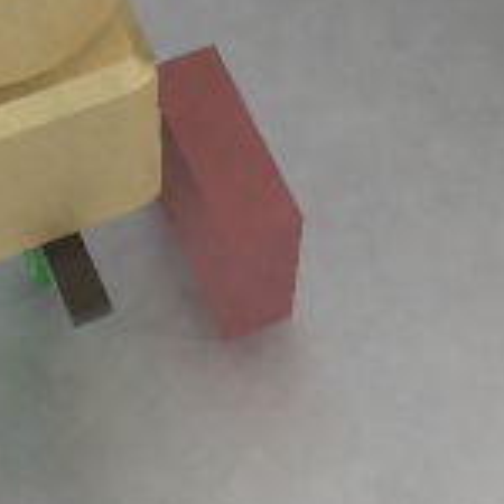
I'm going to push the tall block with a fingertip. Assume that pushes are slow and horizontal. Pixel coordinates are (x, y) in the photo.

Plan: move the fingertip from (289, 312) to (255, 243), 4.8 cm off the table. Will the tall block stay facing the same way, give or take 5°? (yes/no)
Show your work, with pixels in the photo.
In the photo, it goes mostly up.
The center of mass is at (219, 197). Projected to the push's height, it's at (220, 173).
The push's line passes through the center of mass.
Pushing up, through the center of mass, slides it with almost no turn.
Answer: yes
